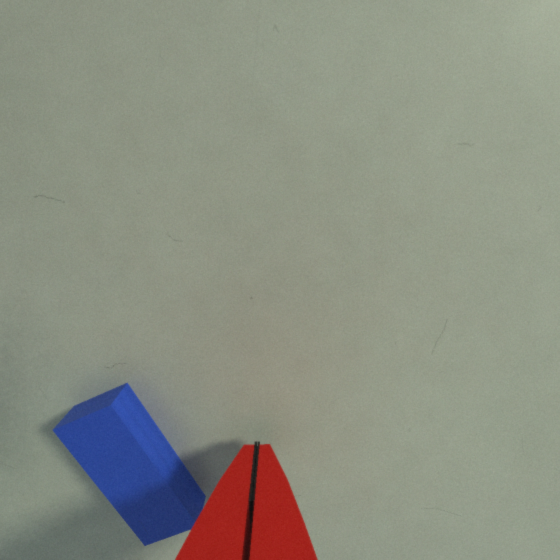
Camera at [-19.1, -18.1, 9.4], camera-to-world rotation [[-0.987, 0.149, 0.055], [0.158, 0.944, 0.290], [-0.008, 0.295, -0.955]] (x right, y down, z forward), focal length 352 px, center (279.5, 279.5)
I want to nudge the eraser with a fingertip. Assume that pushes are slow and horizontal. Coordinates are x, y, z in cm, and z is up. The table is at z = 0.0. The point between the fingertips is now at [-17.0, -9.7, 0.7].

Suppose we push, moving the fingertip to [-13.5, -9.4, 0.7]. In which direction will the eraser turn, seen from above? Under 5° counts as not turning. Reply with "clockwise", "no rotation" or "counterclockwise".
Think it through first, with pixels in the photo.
The push goes from [258, 461] to [151, 481].
In the photo, it goes mostly left.
The center of mass is at [136, 466].
The push's line passes below the center of mass.
Pushing left, below the center of mass, turns it clockwise.
Answer: clockwise
